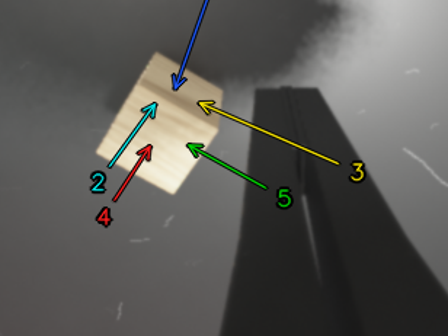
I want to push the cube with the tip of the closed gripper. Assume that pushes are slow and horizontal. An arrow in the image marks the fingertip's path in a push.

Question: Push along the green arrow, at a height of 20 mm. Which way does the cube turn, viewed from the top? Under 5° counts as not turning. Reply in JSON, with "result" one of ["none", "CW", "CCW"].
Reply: {"result": "none"}
